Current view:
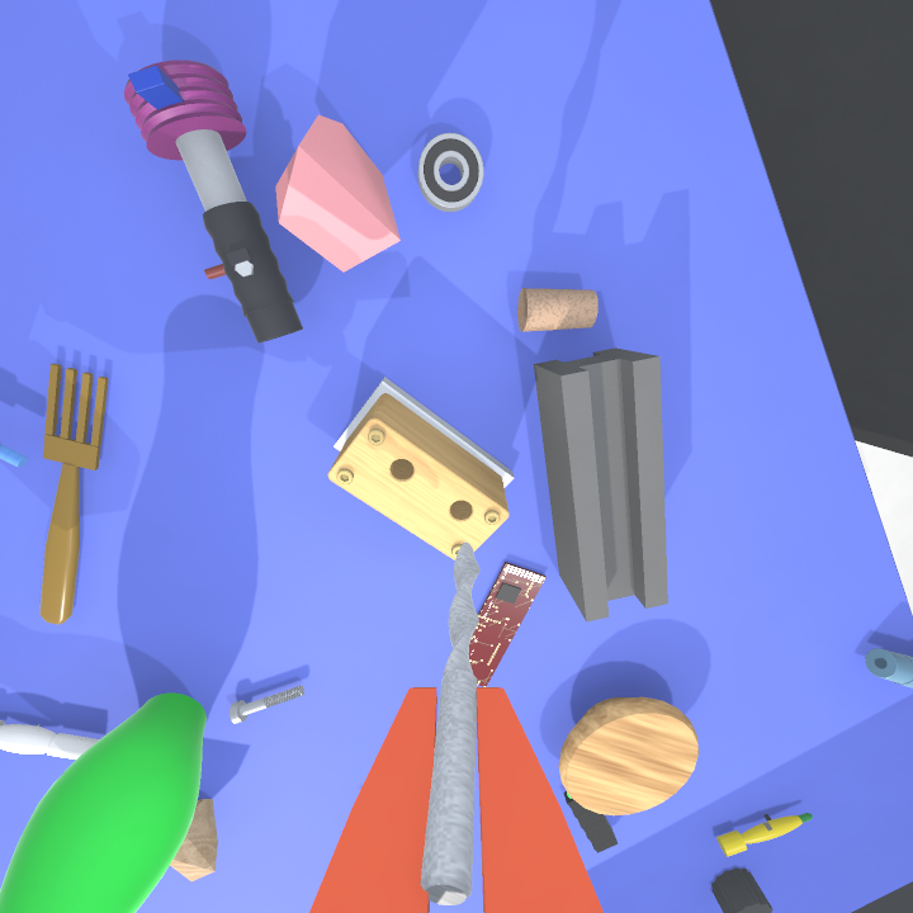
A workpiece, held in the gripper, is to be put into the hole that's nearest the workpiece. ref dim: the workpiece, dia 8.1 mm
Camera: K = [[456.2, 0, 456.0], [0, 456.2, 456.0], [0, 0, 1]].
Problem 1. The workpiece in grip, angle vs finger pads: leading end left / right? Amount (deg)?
4° right

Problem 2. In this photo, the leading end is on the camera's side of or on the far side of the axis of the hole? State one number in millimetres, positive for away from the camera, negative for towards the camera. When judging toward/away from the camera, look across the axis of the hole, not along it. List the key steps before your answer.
Leading end at (468, 552), hole at (461, 510)
Gap along the axis ≈ 27.3 mm
Pushed straight in, it lands at (466, 507)
Its miss has a component of 3.5 px towards the camera
Scale that way ≈ 2.26 px/mm
Offset = 3.5 / 2.26 = 1.5 mm
=> -1.5

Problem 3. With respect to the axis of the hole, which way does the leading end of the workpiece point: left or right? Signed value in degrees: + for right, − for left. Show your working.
Leading end at (468, 552)
50 mm back along its center line: (459, 690)
If it were straight, that would be at (473, 690)
The difference has a component of 14.3 px left
At about 4.47 px/mm, that's 14.3 / 4.47 = 3.2 mm
Its rear end leans asin(3.2 / 50) = 4° that way, so its leading end points right
=> +4

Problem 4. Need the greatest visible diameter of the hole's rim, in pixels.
23

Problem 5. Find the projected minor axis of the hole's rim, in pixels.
19

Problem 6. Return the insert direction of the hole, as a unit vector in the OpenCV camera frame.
[0.00, -0.43, 0.90]

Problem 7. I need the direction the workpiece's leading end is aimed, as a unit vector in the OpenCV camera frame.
[0.06, -0.43, 0.90]

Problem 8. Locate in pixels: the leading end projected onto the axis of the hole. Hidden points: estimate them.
(462, 556)

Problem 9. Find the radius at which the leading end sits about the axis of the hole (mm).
2.5
